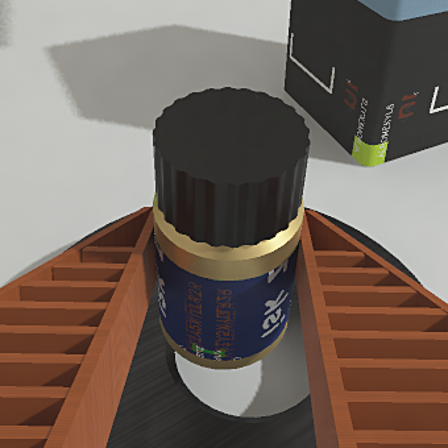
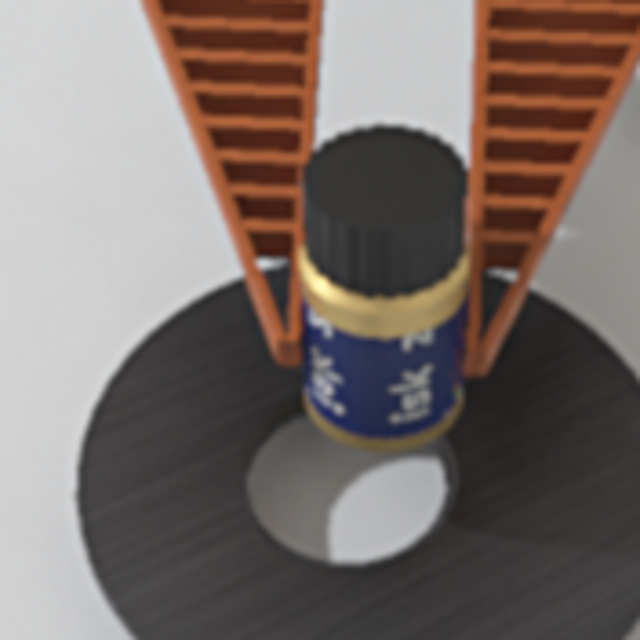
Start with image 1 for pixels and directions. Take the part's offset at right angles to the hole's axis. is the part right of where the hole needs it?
no

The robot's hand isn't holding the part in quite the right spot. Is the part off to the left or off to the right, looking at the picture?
It's off to the left.

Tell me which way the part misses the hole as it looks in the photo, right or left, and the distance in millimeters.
Left, 5.4 millimeters

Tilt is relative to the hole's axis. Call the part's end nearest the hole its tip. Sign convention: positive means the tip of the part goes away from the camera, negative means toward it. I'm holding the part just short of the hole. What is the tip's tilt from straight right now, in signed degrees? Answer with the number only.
3

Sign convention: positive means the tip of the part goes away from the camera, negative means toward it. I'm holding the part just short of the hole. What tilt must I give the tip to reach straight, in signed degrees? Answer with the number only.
-3

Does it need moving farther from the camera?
Yes.

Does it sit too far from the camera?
No.
